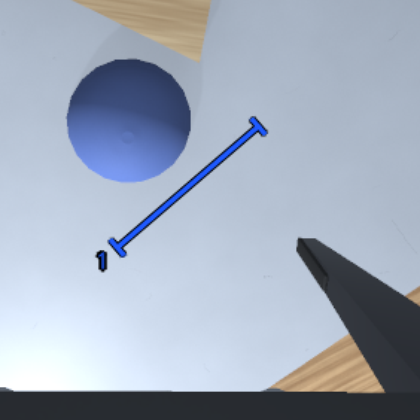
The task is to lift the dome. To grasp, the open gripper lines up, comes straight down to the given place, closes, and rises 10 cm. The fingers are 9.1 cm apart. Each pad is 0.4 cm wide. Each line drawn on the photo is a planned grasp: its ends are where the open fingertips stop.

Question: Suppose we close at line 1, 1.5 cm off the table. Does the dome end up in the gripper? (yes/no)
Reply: no
